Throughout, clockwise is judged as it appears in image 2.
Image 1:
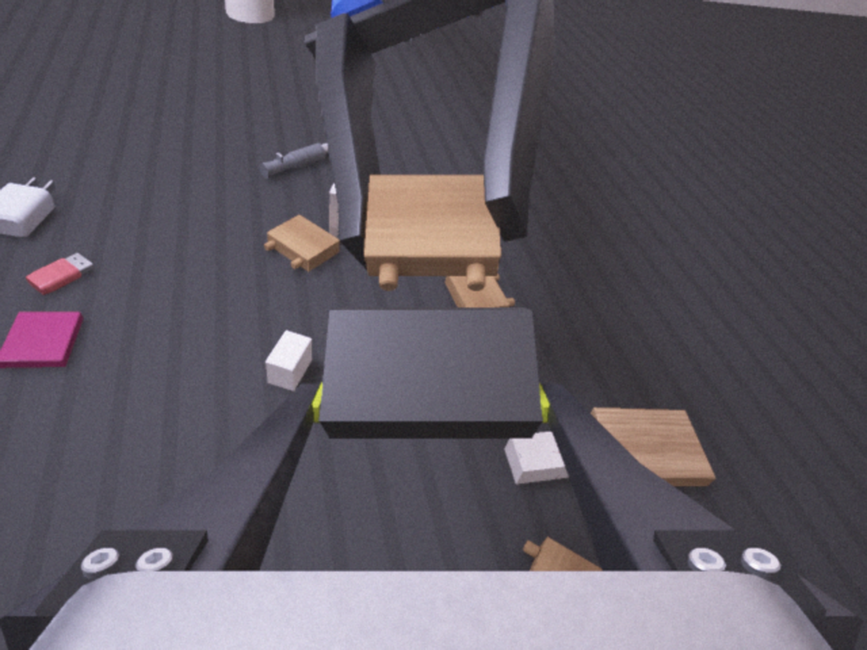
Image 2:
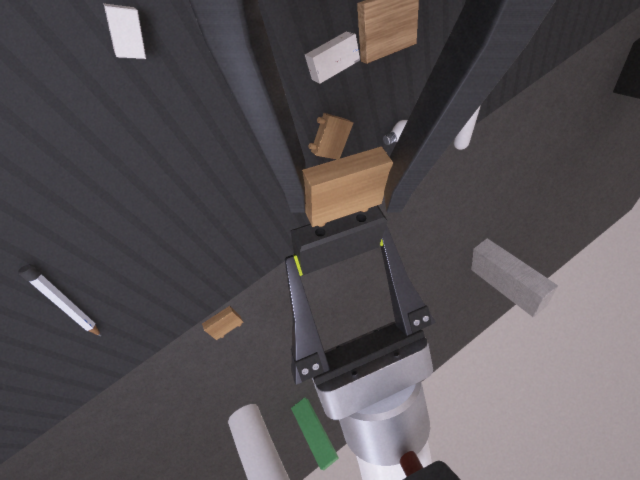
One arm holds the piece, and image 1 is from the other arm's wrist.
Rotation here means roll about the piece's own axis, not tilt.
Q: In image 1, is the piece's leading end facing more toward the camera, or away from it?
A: Toward
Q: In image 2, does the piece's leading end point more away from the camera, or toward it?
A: Away
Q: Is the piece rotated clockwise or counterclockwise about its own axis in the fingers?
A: Counterclockwise
